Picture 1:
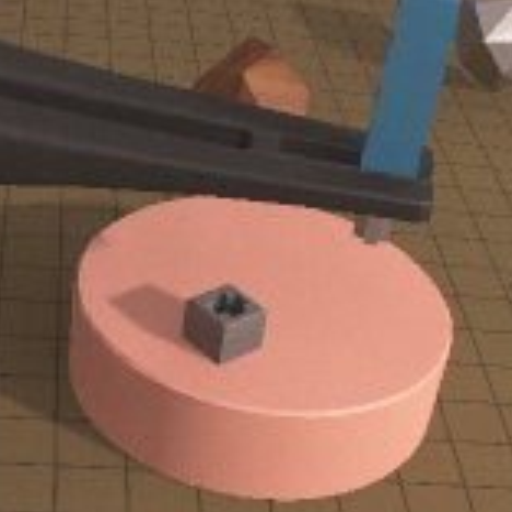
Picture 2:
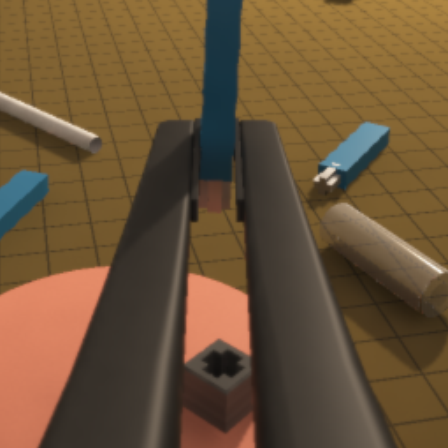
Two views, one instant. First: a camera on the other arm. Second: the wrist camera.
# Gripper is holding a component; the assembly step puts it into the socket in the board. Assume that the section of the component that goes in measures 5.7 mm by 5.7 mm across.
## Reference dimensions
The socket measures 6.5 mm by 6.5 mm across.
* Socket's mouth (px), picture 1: (227, 303)
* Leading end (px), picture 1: (369, 235)
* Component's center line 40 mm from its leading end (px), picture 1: (427, 12)
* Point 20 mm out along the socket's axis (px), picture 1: (243, 201)
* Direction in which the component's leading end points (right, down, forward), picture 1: [-0.09, 0.69, 0.72]
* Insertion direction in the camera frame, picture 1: [-0.07, 0.72, 0.69]
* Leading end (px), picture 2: (214, 205)
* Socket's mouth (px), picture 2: (222, 363)
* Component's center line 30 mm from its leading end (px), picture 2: (221, 44)
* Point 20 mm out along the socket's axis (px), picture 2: (224, 257)
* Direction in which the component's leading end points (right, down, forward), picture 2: [-0.03, 0.95, 0.32]
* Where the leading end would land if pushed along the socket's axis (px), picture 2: (212, 288)
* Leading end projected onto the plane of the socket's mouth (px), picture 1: (350, 322)
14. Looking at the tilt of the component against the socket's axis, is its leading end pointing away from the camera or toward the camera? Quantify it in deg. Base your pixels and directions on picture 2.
Toward, 2°
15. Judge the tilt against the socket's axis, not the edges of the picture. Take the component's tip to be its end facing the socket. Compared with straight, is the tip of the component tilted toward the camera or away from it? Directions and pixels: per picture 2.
The tip is tilted 2° toward the camera.
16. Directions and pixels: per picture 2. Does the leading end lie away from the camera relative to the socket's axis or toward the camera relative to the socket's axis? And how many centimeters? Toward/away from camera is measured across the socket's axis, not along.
Away, 2.1 cm
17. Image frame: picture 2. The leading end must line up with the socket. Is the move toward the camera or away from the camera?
Toward
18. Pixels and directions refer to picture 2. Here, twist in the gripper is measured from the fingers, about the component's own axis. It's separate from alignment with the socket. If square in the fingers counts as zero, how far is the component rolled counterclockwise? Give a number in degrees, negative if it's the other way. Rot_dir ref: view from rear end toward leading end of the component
0
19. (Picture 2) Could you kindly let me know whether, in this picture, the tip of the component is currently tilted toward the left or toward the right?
The tip is tilted toward the left.
